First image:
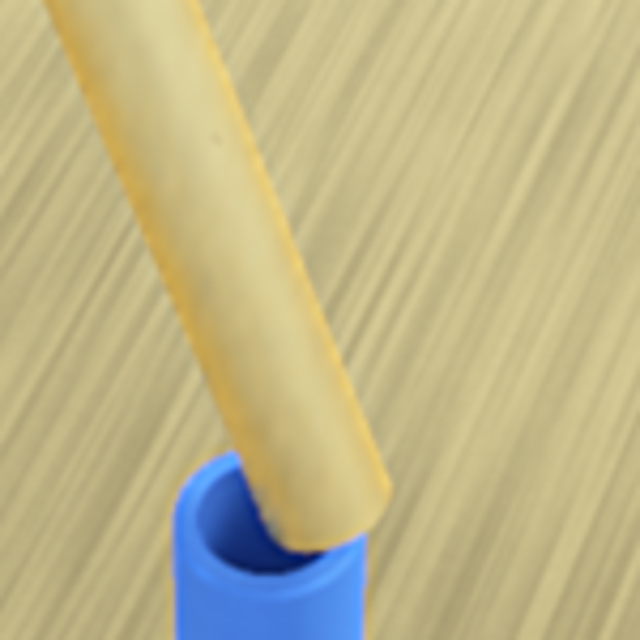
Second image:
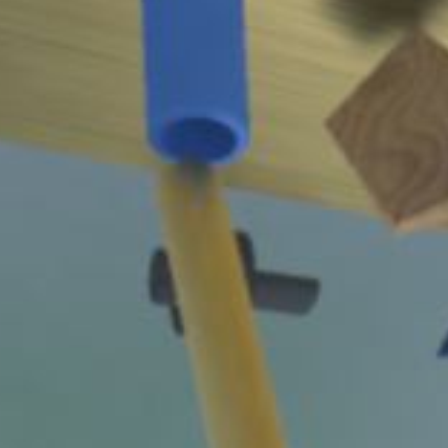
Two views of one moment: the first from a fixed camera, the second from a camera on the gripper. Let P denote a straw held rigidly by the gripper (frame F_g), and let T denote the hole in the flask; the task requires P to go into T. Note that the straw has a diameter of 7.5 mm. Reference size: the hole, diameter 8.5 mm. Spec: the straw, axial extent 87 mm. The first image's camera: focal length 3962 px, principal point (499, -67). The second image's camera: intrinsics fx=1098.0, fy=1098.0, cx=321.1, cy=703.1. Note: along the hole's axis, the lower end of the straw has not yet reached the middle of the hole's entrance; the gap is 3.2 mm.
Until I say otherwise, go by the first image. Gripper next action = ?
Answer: Tilt the straw's back end 17° right and 9° to the near side, pivoting on its tip. Shift the straw 3.4 mm left and 1.4 mm to the far side. Then slide it straight in.
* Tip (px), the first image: (328, 503)
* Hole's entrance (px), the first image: (269, 517)
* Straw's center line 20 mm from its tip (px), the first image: (222, 247)
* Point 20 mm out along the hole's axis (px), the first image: (269, 292)
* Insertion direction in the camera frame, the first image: [-0.04, 0.72, 0.69]
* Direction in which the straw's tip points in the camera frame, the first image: [0.26, 0.78, 0.57]
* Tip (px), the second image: (188, 186)
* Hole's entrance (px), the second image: (198, 141)
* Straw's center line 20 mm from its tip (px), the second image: (220, 327)
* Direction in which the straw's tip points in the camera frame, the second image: [-0.21, -0.91, 0.36]
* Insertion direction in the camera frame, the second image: [-0.05, -1.00, 0.08]
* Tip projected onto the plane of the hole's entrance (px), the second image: (186, 159)
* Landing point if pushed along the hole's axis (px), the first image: (327, 537)
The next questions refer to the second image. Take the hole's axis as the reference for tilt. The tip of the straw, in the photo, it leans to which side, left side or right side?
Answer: left
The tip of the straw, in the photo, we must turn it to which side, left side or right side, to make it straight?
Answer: right
